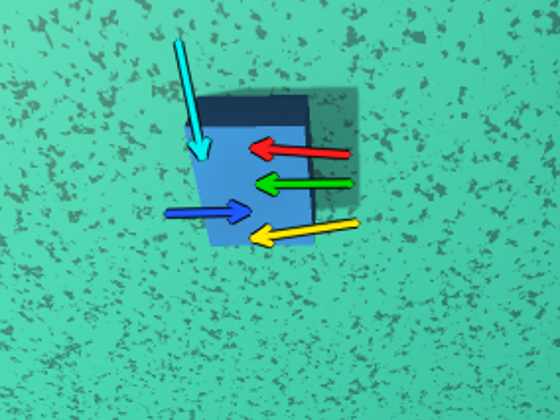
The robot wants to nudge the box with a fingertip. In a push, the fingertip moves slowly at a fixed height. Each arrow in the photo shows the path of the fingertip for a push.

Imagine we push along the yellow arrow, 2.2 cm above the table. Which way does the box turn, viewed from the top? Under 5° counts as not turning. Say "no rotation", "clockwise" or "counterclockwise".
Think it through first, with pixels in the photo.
The push goes from (355, 222) to (253, 238).
In the photo, it goes mostly left.
The center of mass is at (257, 173). Projected to the push's height, it's at (255, 181).
The push's line passes below the center of mass.
Pushing left, below the center of mass, turns it clockwise.
Answer: clockwise
